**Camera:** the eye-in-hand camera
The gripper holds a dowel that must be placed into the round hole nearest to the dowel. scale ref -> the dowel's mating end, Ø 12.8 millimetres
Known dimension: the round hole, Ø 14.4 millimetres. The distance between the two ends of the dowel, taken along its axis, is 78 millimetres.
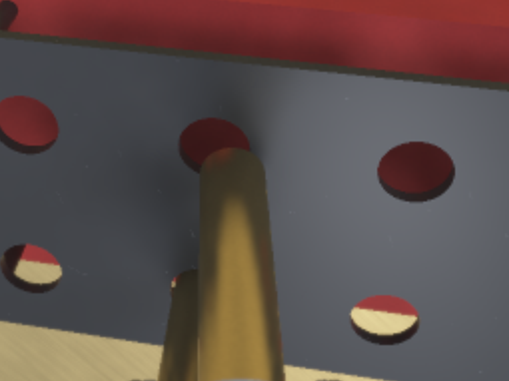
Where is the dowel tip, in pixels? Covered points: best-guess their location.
(232, 169)
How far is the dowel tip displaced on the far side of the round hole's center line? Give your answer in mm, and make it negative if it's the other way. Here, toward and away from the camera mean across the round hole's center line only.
3.9
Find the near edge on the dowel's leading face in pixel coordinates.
(235, 150)
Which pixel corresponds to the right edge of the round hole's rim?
(249, 153)
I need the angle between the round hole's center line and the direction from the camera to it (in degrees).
35°
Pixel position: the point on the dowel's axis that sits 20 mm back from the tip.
(235, 237)
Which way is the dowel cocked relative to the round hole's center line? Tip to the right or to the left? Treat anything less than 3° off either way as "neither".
left
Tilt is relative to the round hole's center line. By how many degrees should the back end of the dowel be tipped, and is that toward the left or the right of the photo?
6°, toward the left.
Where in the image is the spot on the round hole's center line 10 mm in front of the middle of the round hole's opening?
(209, 178)
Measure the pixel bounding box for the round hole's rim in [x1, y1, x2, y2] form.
[178, 117, 250, 177]
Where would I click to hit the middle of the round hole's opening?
(213, 148)
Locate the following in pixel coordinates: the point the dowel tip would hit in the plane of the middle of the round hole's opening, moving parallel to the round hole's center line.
(232, 167)
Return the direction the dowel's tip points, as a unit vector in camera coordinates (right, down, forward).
[0.08, -0.45, 0.89]
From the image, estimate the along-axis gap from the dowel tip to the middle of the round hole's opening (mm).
0.6 mm
